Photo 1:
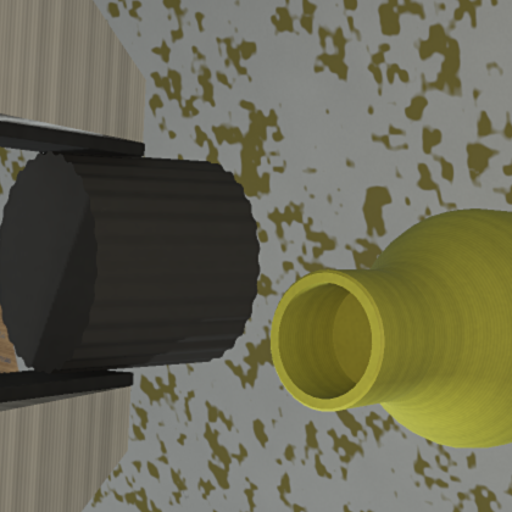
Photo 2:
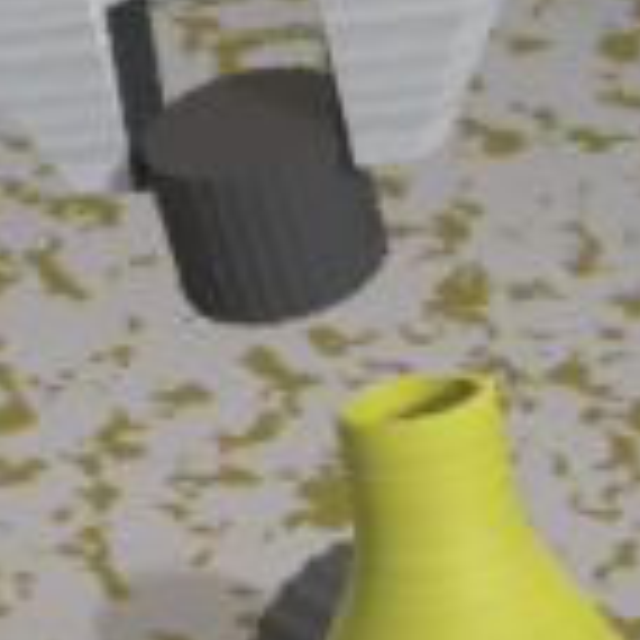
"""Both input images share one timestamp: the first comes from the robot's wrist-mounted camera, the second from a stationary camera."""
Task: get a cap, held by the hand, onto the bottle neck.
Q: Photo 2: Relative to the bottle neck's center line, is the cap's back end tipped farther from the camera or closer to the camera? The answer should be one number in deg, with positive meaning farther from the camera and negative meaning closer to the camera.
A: -15

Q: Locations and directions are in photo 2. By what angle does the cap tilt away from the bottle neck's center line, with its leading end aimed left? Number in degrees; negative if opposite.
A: -4
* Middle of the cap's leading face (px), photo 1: [202, 261]
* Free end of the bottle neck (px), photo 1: [324, 340]
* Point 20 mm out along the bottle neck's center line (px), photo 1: [223, 349]
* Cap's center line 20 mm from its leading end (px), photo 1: [46, 262]
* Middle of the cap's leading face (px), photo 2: [286, 267]
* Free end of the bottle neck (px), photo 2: [412, 397]
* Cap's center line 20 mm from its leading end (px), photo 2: [244, 124]
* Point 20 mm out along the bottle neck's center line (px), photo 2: [381, 237]
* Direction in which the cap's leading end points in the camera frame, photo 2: [0.30, 0.86, 0.41]
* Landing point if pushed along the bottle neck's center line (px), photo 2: [316, 418]
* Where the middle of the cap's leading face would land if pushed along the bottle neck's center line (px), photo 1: [297, 261]
